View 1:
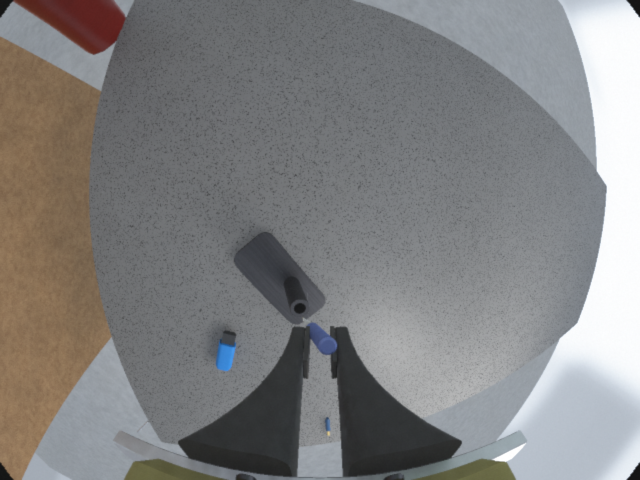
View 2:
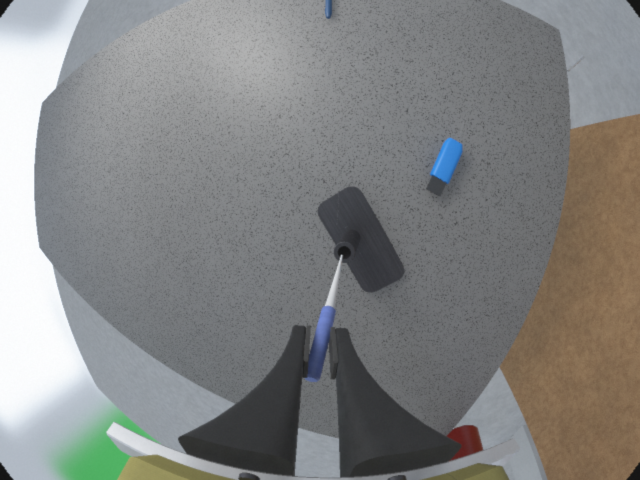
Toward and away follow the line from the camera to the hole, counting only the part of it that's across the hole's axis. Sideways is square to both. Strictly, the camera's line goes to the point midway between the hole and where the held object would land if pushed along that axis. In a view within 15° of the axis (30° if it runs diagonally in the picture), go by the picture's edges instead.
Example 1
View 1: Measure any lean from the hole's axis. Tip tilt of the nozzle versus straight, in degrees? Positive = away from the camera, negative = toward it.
+23°

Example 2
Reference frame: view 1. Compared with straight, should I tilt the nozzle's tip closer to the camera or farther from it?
Closer to the camera.

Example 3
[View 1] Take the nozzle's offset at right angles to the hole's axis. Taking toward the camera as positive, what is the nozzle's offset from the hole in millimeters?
-1.4 mm

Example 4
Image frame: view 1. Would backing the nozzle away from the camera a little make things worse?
Yes

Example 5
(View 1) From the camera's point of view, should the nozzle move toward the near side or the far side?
Toward the near side.
